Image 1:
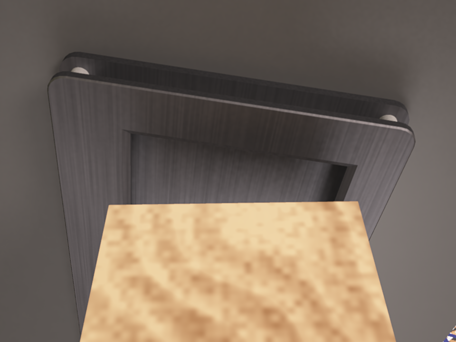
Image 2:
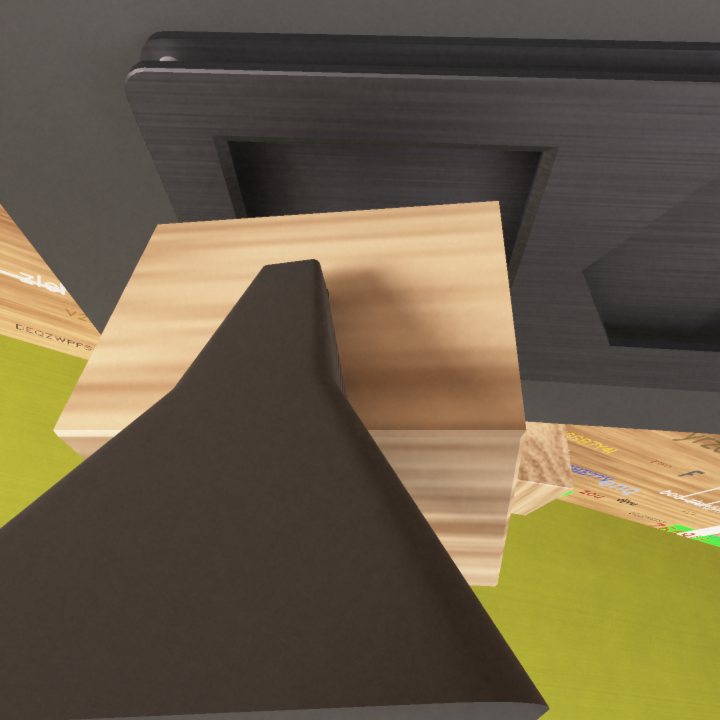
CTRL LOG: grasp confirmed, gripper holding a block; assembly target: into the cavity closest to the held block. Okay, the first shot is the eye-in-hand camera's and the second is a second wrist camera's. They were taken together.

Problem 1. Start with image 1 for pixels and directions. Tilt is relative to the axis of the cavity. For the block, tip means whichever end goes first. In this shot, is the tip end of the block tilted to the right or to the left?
It's tilted to the left.
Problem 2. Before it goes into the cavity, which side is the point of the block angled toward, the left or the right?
It's angled toward the left.
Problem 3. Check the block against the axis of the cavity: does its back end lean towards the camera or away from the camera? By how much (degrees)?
0 degrees
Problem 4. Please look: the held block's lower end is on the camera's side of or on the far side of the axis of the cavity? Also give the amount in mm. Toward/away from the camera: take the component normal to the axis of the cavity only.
camera's side, 5.0 mm
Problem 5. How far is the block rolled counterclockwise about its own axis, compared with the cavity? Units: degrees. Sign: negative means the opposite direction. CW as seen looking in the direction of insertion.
8
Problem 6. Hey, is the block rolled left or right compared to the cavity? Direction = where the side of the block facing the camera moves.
left
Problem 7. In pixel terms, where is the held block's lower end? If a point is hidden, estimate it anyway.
[233, 275]
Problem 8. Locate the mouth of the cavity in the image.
[225, 225]
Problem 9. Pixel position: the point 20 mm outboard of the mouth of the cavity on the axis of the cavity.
[218, 281]
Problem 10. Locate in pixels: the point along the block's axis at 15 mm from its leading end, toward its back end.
[234, 327]
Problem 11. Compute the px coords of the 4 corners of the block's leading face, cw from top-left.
[112, 204], [354, 201], [325, 328], [141, 331]
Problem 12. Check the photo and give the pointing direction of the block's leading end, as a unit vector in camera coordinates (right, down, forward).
[-0.01, -0.68, 0.73]
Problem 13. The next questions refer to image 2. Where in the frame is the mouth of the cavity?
[380, 260]
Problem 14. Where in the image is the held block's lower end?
[347, 326]
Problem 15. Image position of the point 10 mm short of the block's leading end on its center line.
[342, 366]
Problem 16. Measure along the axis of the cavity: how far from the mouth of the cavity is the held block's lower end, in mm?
21.2 mm
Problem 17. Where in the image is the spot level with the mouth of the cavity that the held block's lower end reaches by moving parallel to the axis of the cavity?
[357, 249]
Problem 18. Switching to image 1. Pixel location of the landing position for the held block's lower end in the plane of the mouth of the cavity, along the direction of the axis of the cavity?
[239, 215]
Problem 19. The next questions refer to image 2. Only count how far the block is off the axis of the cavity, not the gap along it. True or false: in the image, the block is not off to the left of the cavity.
False
